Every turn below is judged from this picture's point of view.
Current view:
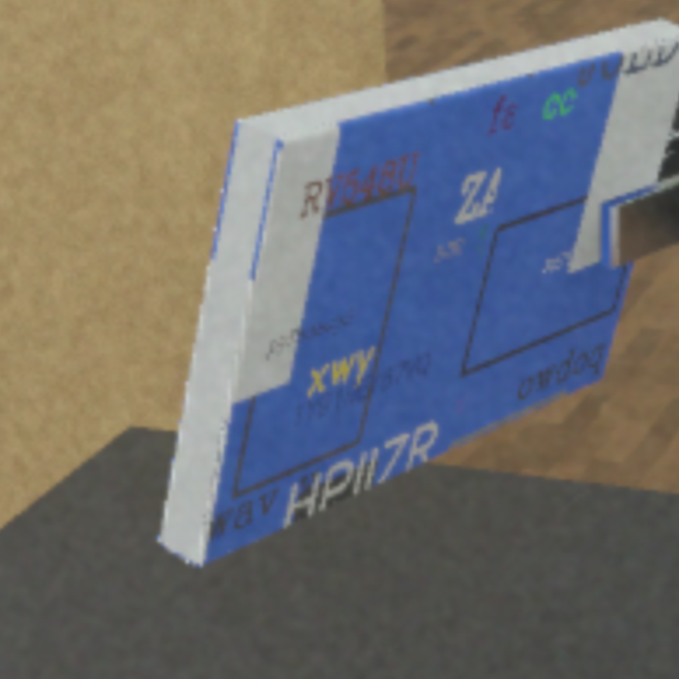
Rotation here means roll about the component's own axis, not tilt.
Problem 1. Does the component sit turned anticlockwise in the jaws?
No

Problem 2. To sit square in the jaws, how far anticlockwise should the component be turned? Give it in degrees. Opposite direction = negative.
17
